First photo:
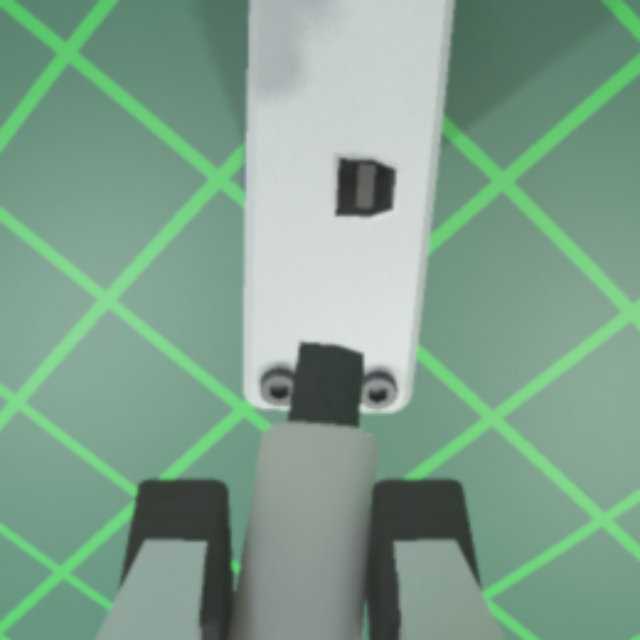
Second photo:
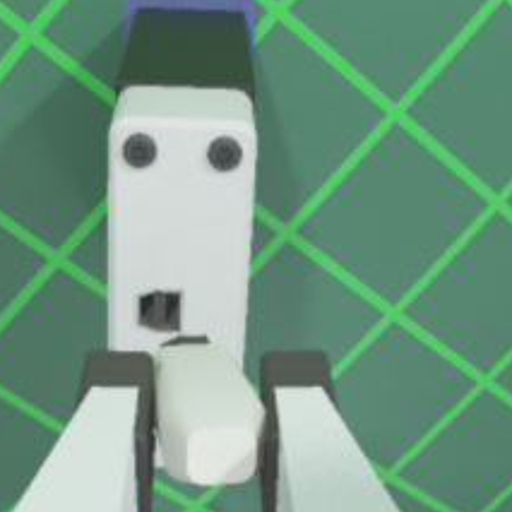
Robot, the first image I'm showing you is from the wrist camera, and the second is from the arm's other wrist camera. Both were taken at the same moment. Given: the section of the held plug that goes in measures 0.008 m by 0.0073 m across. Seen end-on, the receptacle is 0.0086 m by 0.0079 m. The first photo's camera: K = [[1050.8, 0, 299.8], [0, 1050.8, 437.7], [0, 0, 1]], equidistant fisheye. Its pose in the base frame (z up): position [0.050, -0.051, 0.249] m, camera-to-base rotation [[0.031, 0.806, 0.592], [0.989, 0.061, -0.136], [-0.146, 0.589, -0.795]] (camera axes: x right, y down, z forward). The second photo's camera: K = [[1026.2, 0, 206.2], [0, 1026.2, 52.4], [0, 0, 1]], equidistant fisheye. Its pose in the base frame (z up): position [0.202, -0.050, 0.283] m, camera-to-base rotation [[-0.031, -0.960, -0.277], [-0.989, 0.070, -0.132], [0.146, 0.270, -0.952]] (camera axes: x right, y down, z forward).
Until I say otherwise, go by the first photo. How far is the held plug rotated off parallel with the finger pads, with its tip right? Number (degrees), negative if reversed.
7
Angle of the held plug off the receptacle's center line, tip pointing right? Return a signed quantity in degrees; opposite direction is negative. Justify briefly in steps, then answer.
Tip at [332, 365]
30 mm back along its center line: [300, 602]
If it were straight, that would be at [340, 545]
The difference has a component of 47.6 px left
At about 10.59 px/mm, that's 47.6 / 10.59 = 4.5 mm
Its rear end leans asin(4.5 / 30) = 9° that way, so its tip points right
Answer: 9
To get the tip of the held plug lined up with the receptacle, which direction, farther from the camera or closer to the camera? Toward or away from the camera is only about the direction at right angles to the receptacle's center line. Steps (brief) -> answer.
The first photo: tip at [332, 365], receptacle at [366, 188]
The second photo: tip at [183, 359], receptacle at [159, 311]
Let g be the gap along the axis, d the offset away from the first photo's camera, and s the offset to the right in the first photo
s ≈ -6.1 mm
In the first photo it looks 19.3 mm out along the axis: 0.4 g + 0.92 d + 0.05 s = 19.3
In the second photo it looks 7.3 mm out along the axis: 0.5 g - 0.85 d + 0.17 s = 7.3
Solving: g = 30.4 mm, d = 8.1 mm
Answer: closer
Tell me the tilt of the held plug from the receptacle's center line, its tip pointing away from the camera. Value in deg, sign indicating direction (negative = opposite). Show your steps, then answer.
If it were straight, the held plug would be seen about 33° from end-on
It's seen about 51° from end-on
Its rear end leans 51 - 33 = 18° farther from the camera, so its tip points closer to the camera
Answer: -18
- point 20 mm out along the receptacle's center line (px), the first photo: [375, 255]
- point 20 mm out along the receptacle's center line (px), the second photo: [154, 369]
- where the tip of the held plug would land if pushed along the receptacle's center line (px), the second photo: [186, 270]
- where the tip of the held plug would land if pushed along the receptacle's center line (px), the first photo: [326, 245]
